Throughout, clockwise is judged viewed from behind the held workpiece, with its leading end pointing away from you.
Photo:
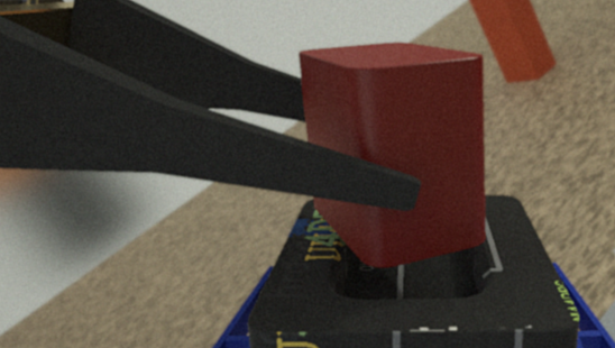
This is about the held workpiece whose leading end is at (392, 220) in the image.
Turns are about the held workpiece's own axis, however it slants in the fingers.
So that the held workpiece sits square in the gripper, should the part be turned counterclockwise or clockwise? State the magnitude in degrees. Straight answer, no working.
clockwise, 24 deg

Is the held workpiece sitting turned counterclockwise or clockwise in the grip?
counterclockwise
